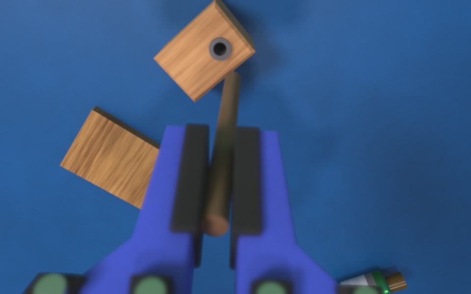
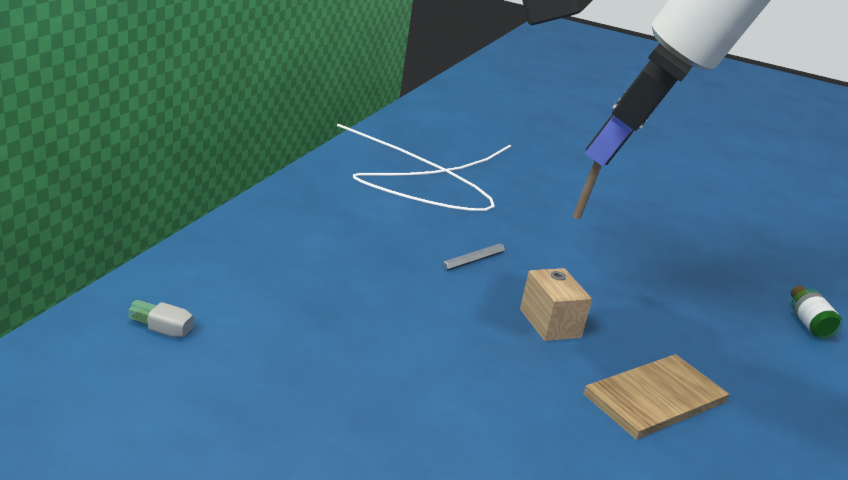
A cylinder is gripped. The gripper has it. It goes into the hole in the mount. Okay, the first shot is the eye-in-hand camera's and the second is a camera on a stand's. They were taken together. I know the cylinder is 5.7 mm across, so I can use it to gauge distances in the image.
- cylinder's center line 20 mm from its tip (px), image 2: (586, 191)
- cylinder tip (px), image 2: (576, 217)
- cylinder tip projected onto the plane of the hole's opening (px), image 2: (562, 271)
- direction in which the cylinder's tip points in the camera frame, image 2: [-0.24, 0.82, 0.53]

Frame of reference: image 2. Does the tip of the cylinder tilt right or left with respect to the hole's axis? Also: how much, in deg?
left, 6 deg

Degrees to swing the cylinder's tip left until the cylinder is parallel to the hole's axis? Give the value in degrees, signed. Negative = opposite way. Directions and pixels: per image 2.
-6
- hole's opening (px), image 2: (558, 274)

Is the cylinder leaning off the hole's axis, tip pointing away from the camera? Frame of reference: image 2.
yes

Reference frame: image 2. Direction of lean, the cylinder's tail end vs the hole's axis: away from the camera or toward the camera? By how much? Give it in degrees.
toward, 3 deg
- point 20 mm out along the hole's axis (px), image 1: (218, 59)
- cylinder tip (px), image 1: (232, 78)
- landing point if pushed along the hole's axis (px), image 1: (233, 52)

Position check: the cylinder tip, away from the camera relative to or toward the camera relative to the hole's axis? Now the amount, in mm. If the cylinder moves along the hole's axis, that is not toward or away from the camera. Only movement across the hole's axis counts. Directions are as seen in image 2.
away, 6.1 mm

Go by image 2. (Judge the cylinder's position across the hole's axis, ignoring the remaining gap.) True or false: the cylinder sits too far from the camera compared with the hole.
True
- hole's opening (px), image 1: (220, 49)
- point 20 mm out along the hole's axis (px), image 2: (564, 249)
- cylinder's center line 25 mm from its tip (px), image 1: (228, 111)
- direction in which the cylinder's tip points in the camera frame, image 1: [0.04, -0.55, 0.84]

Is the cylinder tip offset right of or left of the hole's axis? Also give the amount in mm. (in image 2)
right, 2.2 mm

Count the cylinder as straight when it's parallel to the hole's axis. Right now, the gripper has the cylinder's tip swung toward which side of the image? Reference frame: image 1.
Right

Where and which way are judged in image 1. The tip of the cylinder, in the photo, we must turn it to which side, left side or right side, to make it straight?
left

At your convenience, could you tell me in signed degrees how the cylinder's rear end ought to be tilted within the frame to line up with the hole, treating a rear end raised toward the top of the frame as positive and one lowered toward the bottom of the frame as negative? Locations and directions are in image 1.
+7°

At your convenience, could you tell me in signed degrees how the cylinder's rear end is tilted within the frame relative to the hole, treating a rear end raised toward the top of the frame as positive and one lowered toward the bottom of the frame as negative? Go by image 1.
-7°
